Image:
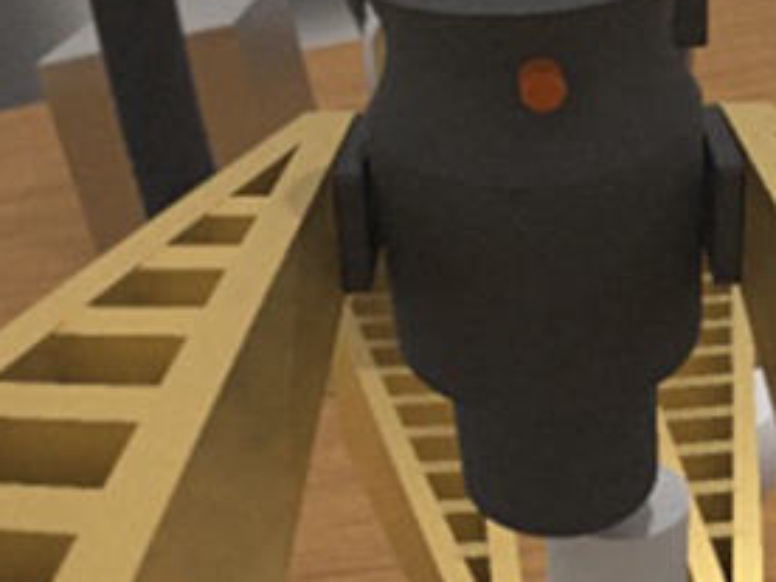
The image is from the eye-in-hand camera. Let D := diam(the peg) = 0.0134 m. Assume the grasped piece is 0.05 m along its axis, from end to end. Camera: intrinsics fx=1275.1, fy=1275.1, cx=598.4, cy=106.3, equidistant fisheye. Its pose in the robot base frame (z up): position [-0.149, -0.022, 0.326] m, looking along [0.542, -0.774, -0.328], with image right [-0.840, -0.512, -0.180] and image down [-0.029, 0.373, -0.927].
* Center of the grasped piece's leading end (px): [560, 471]
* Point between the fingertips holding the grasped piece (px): [539, 161]
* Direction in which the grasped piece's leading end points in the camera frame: [0.04, 0.89, 0.45]
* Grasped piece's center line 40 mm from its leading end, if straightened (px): [552, 45]
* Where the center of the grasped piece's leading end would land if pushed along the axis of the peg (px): [561, 494]
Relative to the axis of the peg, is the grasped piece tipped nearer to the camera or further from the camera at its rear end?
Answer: Nearer
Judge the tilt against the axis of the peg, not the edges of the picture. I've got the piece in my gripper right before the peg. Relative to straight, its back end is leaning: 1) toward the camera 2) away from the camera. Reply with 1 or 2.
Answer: 1
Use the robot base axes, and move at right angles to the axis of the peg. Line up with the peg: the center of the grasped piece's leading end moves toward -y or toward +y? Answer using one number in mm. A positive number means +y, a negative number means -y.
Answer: -2.4
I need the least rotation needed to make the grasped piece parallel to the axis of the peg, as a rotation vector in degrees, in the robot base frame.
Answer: [8, 3, 1]
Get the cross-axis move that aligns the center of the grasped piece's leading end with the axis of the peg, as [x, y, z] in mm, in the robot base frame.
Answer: [-4.5, -2.4, -0.9]
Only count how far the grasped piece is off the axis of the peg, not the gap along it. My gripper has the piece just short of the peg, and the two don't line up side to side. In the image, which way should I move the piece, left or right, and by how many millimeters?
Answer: Right, 5.2 mm
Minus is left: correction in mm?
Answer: 5.2 mm
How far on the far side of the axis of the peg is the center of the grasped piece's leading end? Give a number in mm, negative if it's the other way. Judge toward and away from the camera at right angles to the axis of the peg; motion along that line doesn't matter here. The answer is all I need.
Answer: 0.3
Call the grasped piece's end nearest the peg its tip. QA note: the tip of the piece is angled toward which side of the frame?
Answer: Right
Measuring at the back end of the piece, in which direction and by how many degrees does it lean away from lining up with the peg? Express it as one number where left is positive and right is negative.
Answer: +2°
